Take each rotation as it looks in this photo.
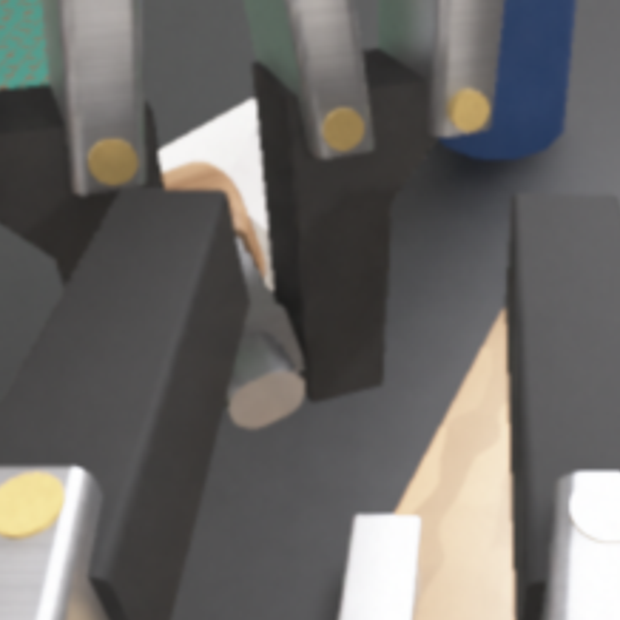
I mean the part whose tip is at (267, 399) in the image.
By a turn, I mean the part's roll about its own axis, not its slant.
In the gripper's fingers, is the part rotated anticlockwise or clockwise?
anticlockwise
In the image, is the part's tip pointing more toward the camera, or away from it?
toward
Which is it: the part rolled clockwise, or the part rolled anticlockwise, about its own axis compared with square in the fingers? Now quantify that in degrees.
13° anticlockwise
